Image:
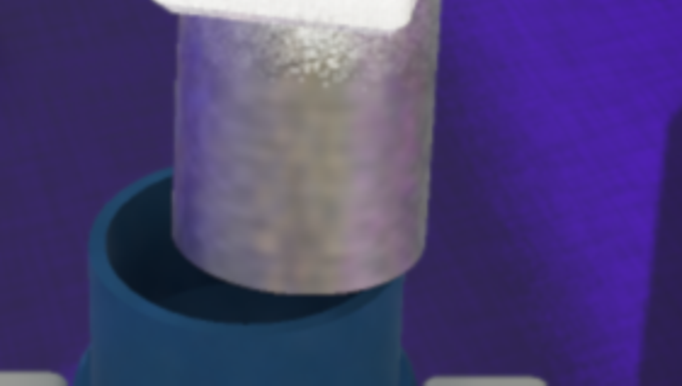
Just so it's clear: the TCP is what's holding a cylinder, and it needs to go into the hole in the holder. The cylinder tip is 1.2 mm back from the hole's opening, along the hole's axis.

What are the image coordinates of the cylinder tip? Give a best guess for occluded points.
(298, 229)
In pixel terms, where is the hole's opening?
(247, 236)
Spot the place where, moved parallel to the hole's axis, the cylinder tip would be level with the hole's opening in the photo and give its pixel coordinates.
(297, 243)
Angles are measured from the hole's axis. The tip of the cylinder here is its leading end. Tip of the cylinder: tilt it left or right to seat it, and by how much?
Right by 2°
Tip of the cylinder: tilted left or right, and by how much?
Left by 2°
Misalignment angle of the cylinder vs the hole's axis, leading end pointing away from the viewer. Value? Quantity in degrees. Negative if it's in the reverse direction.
-6
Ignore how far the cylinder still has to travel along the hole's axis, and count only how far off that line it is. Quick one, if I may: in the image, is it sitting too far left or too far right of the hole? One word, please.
right
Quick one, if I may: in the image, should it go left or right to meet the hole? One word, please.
left
